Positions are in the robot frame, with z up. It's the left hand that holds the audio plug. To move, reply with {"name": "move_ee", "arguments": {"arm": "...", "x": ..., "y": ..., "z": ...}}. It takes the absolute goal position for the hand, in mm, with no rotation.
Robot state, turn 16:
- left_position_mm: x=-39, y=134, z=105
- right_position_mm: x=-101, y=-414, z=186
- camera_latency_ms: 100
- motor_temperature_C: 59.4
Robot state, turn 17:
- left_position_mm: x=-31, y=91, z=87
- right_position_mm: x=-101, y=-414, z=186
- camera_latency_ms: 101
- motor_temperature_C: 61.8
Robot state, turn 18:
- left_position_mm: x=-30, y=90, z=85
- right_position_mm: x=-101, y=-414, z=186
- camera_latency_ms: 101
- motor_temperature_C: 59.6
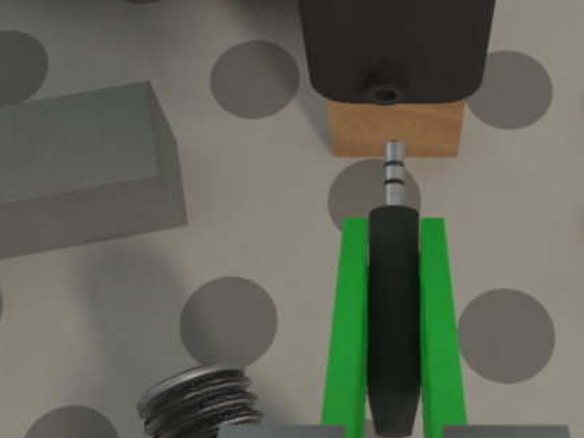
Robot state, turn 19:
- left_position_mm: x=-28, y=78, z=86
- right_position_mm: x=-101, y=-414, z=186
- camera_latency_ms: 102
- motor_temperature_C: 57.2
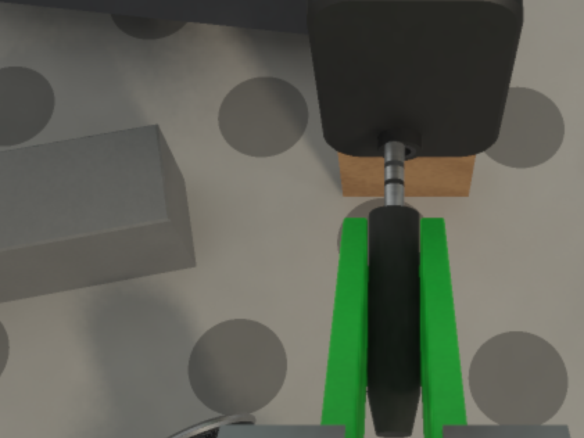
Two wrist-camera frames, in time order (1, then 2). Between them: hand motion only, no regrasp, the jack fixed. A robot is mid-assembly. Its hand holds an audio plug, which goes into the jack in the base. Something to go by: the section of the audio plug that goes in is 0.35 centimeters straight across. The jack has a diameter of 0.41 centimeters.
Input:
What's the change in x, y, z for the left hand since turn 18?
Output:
x=2, y=-12, z=1

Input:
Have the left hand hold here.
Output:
{"name": "move_ee", "arguments": {"arm": "left", "x": -28, "y": 78, "z": 86}}
